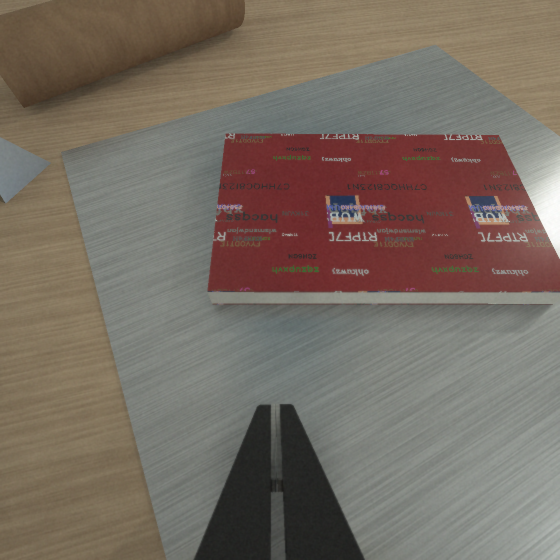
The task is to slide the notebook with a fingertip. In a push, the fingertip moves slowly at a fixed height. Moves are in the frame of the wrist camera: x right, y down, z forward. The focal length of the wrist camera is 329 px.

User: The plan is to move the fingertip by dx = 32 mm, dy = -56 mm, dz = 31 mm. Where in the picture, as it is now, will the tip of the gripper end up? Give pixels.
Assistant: (348, 254)

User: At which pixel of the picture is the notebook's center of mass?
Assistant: (371, 210)

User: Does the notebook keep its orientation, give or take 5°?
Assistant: Yes
